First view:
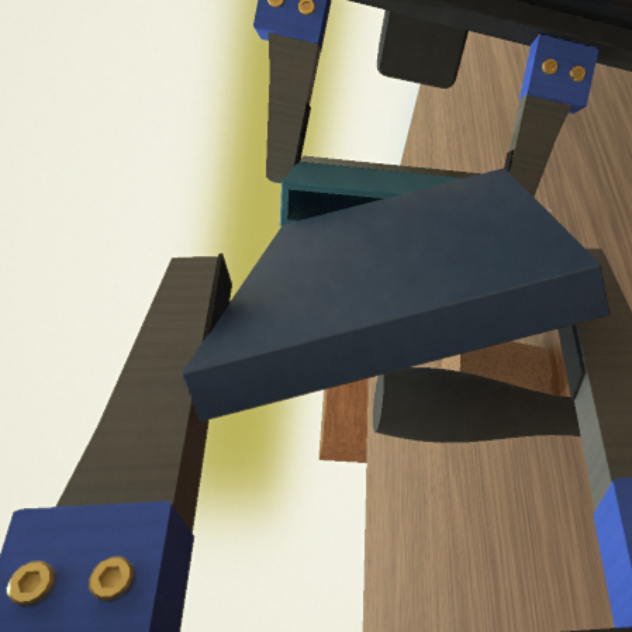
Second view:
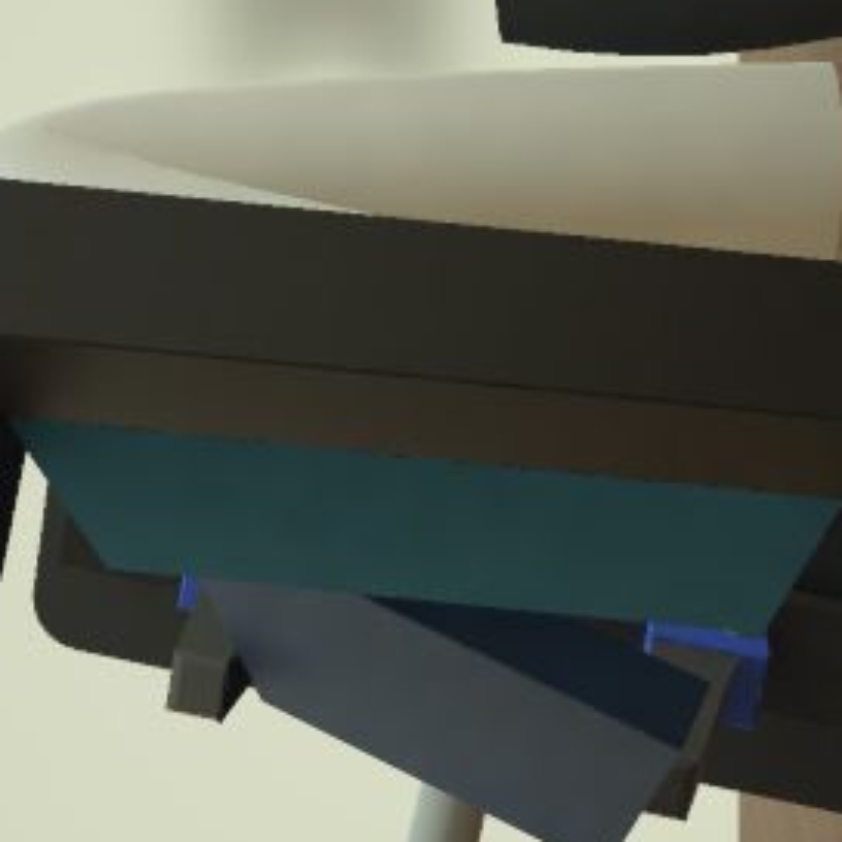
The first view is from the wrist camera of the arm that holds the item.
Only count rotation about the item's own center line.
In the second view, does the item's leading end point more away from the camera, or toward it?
toward
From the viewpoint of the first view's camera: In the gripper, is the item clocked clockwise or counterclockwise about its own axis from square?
counterclockwise
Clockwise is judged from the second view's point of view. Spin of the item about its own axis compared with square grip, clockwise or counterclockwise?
clockwise
